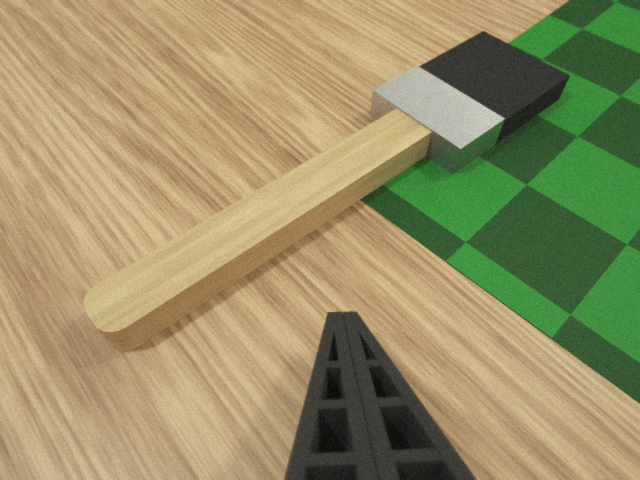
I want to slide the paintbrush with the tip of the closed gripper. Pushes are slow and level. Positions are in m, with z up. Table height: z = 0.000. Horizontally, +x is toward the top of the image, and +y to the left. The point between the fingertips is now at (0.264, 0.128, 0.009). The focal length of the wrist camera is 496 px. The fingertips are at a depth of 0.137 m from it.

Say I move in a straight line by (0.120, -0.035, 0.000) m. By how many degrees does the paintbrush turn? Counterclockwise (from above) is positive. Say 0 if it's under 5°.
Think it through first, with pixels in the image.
The push goes from (342, 332) to (416, 75).
In the image, it goes mostly up.
The center of mass is at (396, 140). Projected to the push's height, it's at (397, 135).
The push's line passes through the center of mass.
Pushing up, through the center of mass, slides it with almost no turn.
Answer: 0

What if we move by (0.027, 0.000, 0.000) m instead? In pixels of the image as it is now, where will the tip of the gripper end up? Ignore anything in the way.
(339, 252)

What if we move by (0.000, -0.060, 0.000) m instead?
(558, 333)
